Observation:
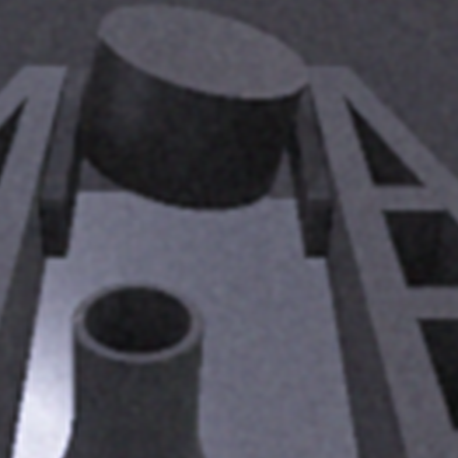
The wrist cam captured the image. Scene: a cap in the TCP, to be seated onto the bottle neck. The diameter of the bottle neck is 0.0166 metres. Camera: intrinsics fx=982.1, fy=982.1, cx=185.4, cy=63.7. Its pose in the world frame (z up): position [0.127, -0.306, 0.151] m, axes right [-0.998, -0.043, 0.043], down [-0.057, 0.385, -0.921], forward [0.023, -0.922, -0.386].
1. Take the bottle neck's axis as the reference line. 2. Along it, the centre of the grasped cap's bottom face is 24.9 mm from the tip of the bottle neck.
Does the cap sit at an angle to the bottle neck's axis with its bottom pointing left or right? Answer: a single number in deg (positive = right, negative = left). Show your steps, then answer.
Bottom at (176, 155)
10 mm back along its center line: (197, 76)
If it were straight, that would be at (179, 73)
The difference has a component of 17.5 px right
At about 9.26 px/mm, that's 17.5 / 9.26 = 1.9 mm
Its top leans asin(1.9 / 10) = 11° that way, so its bottom points left
Answer: -11

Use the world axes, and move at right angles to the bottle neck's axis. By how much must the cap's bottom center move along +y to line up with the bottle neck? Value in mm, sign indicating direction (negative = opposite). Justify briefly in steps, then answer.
Move right ≈ -3.8 mm, along [-1.00, -0.05, 0.00]
Move farther from the camera ≈ 3.3 mm, along [0.05, -1.00, 0.00]
y: -3.8 × -0.05 + 3.3 × -1.0 = -3.1 mm
Answer: -3.1

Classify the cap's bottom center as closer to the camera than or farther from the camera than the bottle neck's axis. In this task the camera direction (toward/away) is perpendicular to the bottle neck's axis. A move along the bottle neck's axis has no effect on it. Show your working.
Bottom at (176, 155), bottle neck at (137, 319)
Gap along the axis ≈ 24.9 mm
Pushed straight on, it lands at (168, 337)
Its miss has a component of 17.2 px closer to the camera
Scale that way ≈ 5.16 px/mm
Offset = 17.2 / 5.16 = 3.3 mm
Answer: Closer

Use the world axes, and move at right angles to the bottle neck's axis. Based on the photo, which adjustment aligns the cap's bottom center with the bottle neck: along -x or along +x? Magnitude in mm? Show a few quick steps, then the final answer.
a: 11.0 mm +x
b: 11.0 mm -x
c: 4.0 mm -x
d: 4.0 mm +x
Move right ≈ -3.8 mm, along [-1.00, -0.05, 0.00]
Move farther from the camera ≈ 3.3 mm, along [0.05, -1.00, 0.00]
x: -3.8 × -1.0 + 3.3 × 0.05 = 4.0 mm
Answer: d

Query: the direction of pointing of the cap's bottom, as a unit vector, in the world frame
[0.19, 0.01, -0.98]

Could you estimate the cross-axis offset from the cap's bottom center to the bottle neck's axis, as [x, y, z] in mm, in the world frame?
[4.0, -3.1, 0.0]
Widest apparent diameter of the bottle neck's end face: 133 px
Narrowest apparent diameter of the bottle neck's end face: 84 px
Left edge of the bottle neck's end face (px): (71, 317)
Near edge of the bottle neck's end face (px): (135, 363)
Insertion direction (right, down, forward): [-0.04, 0.92, 0.39]
